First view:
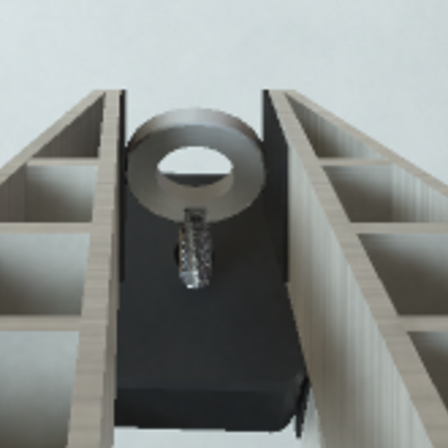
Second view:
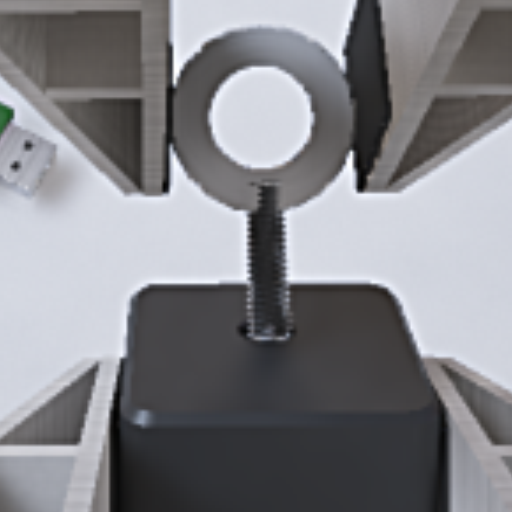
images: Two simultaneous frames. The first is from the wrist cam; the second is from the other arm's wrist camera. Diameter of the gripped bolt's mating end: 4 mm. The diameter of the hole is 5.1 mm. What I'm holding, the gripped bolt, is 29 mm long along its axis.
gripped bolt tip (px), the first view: (195,276)
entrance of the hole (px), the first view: (194,252)
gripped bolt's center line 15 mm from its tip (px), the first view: (195,197)
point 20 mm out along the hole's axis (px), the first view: (199,181)
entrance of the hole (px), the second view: (266,329)
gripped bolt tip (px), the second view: (270,337)
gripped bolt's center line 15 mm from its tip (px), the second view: (263,174)
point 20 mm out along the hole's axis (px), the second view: (268,127)
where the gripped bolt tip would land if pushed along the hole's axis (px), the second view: (270,345)
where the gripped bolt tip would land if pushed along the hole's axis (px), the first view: (195,278)
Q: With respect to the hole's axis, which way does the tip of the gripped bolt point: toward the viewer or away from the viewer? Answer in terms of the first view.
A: toward
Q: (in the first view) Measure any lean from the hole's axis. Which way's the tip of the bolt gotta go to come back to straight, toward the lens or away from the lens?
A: Away
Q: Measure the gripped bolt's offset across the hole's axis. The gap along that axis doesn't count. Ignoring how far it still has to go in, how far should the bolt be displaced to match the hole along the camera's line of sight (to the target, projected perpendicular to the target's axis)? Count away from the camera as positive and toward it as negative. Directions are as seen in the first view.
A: +3.3 mm
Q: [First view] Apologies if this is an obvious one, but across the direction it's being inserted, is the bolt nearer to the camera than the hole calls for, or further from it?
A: nearer
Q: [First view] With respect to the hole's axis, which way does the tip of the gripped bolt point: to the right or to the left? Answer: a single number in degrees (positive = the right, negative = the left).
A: 3
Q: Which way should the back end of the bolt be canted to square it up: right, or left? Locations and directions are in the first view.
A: It should be canted right.
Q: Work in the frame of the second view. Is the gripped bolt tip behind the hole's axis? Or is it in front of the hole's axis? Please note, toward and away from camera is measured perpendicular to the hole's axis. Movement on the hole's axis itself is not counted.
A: in front
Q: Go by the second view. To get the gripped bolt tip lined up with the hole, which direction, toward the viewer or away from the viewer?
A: away
